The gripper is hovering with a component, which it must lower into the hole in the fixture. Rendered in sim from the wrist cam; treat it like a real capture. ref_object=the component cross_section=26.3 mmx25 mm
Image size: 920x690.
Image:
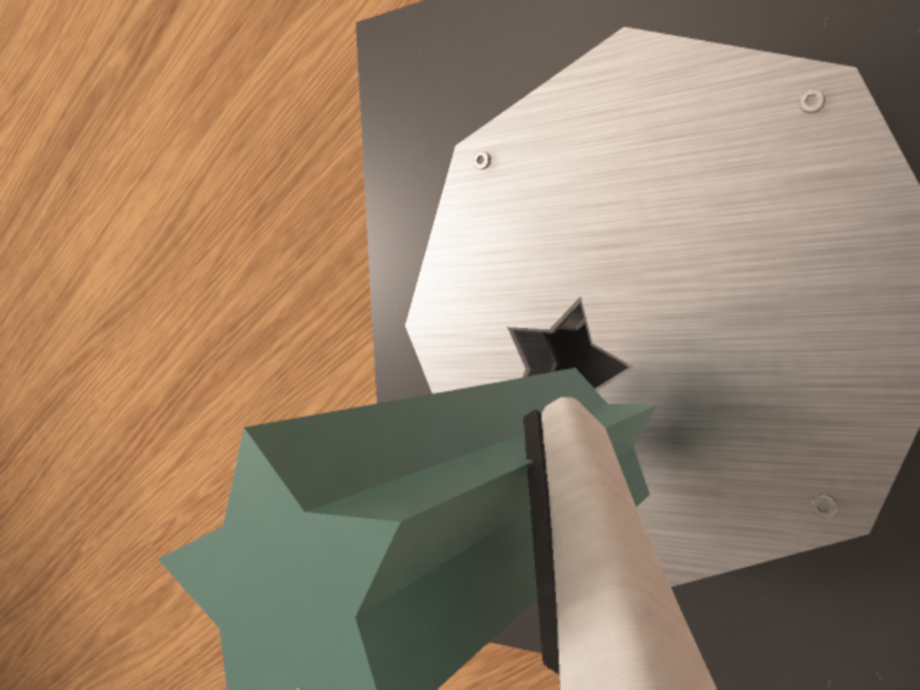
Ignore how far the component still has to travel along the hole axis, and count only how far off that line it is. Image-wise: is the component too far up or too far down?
Too far down

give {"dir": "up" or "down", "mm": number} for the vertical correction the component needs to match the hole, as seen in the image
{"dir": "up", "mm": 15.3}

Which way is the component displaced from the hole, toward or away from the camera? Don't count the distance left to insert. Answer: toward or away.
toward

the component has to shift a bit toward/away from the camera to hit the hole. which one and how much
away, 7.5 mm

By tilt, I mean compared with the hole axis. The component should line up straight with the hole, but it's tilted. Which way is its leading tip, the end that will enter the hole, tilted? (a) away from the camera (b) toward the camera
a

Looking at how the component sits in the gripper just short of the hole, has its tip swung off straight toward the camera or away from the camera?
Its tip has swung 5° away from the camera.

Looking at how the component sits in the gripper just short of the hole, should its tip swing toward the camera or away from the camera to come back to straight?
Its tip should swing 5° toward the camera.
